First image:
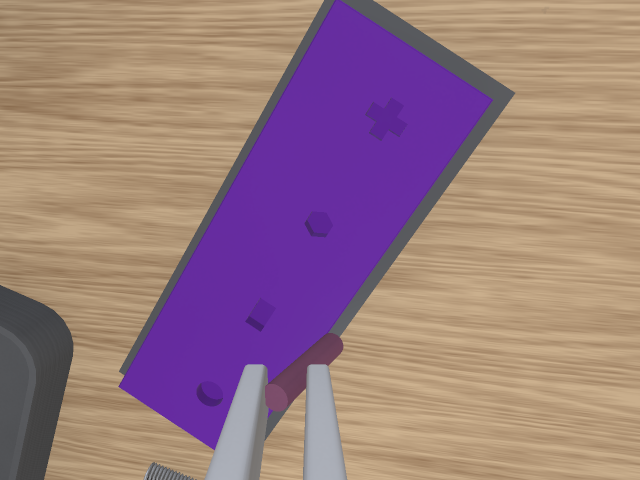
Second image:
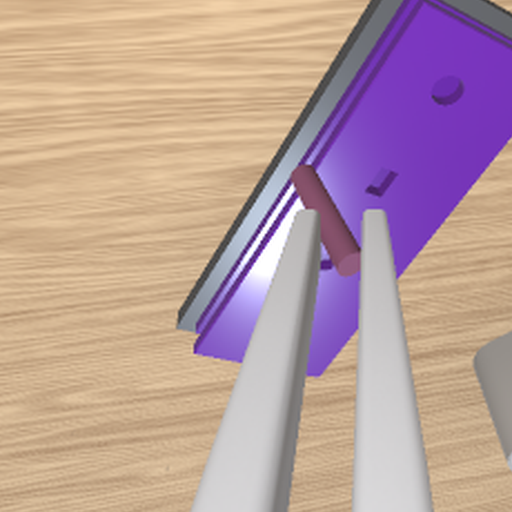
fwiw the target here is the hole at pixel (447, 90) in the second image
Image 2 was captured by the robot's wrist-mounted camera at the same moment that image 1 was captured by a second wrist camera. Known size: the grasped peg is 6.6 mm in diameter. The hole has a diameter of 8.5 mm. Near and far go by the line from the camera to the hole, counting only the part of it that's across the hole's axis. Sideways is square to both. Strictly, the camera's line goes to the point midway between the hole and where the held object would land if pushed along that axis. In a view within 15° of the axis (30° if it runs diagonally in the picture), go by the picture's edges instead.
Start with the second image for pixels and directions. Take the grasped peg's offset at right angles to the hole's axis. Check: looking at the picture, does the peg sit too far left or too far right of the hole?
Too far left
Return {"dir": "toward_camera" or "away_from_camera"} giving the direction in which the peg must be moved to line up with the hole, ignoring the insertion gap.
{"dir": "toward_camera"}
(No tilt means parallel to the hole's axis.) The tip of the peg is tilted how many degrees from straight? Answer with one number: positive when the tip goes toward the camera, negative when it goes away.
+6°
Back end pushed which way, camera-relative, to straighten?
Toward the camera.
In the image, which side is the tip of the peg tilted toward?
Left
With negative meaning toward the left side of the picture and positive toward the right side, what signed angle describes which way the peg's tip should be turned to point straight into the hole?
+14°
